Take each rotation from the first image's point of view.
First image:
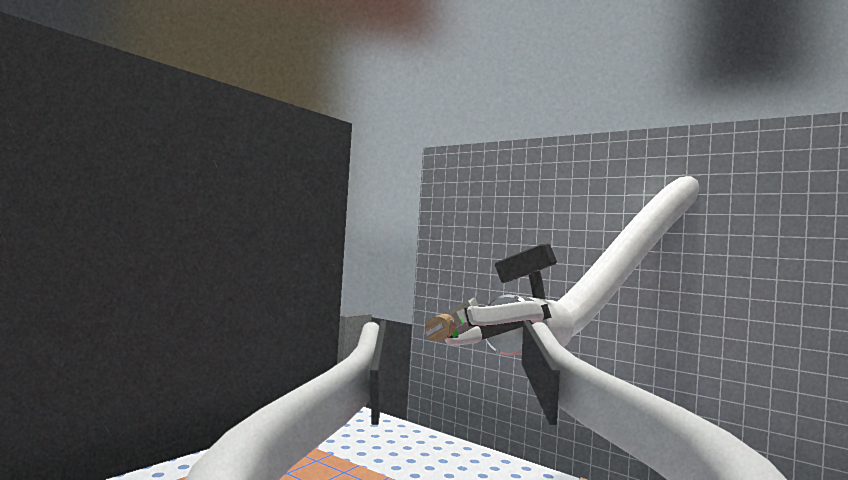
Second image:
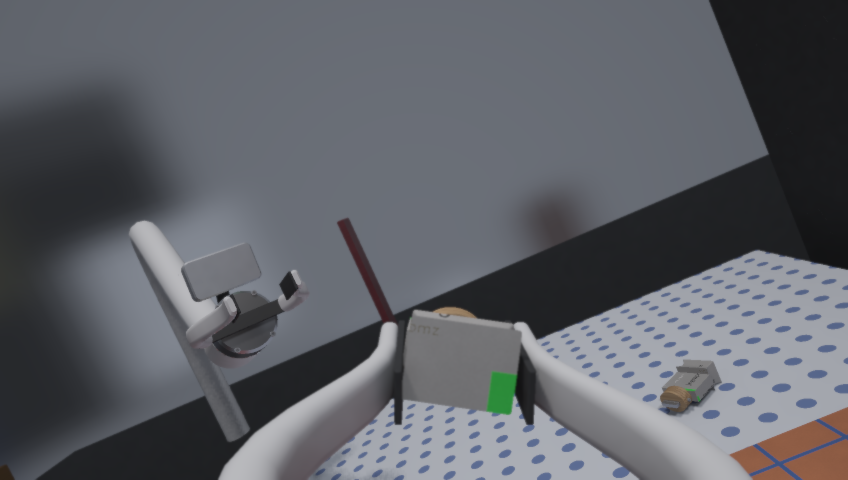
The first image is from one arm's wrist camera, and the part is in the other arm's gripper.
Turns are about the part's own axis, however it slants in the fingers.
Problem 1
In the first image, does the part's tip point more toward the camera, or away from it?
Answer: toward
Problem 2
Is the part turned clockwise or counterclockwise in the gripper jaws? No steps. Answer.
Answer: counterclockwise
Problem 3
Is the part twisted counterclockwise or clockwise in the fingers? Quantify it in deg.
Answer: counterclockwise, 8 degrees
